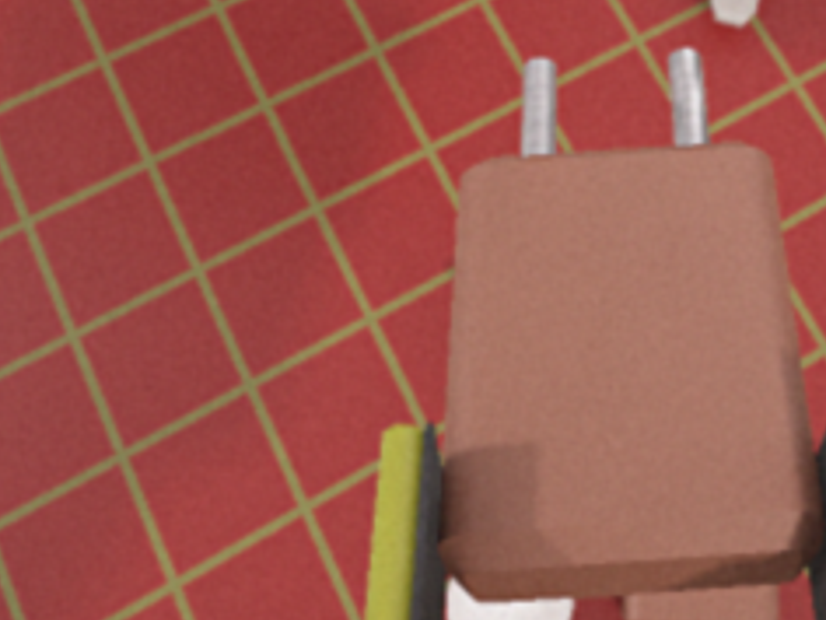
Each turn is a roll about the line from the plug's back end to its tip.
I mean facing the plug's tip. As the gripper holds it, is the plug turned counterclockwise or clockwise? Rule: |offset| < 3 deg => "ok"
Clockwise
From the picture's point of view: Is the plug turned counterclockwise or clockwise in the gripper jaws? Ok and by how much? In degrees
Counterclockwise, 5 deg
